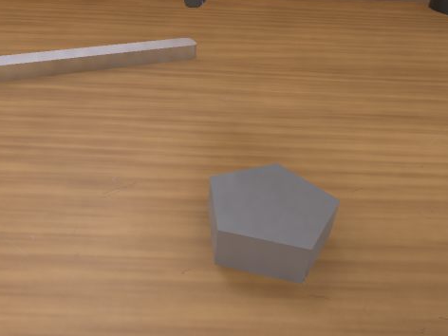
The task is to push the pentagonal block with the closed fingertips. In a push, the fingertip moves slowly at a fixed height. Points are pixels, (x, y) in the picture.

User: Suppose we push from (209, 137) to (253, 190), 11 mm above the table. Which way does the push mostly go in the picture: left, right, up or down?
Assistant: down

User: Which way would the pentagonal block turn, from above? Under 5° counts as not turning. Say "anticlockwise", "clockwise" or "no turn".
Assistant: no turn
